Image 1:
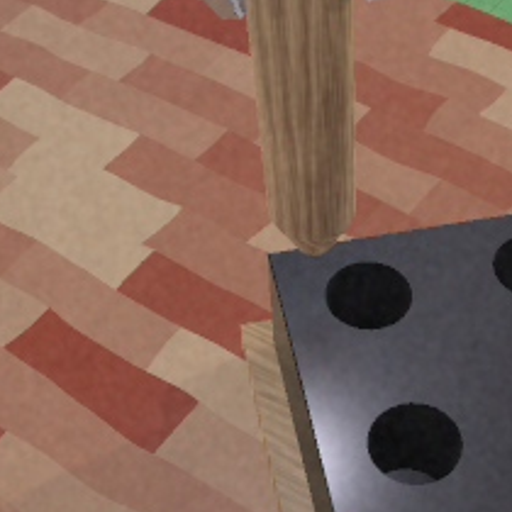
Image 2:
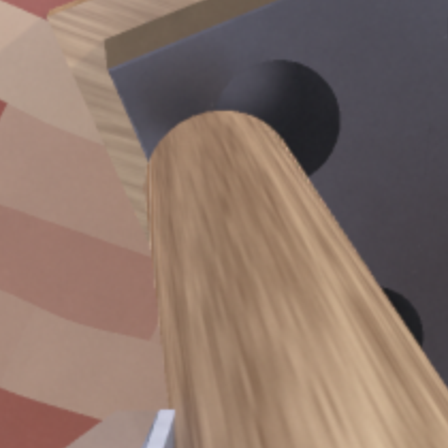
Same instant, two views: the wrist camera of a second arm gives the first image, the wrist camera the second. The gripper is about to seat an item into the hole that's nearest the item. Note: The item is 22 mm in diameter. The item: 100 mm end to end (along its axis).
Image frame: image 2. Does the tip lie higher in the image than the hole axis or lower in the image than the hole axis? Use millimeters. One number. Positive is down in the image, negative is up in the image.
0
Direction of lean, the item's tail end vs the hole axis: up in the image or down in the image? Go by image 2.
down
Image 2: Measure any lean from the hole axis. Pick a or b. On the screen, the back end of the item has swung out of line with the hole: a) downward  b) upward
a
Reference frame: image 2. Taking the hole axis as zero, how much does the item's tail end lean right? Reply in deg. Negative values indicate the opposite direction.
-1
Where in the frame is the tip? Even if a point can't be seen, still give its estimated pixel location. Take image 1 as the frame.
(314, 240)
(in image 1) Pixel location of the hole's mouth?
(368, 294)
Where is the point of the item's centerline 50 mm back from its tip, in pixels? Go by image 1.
(305, 98)
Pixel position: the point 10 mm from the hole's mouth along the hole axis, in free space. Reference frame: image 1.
(369, 271)
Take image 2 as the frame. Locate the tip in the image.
(211, 158)
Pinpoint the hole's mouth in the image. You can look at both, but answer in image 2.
(277, 124)
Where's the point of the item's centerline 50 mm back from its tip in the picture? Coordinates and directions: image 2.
(258, 287)
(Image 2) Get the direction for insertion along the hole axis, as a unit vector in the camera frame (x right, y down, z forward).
[-0.25, -0.15, 0.96]
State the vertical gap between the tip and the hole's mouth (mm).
20 mm
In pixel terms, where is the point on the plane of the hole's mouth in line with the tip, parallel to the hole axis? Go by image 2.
(197, 130)
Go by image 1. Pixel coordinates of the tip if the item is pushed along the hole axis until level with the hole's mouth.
(315, 290)
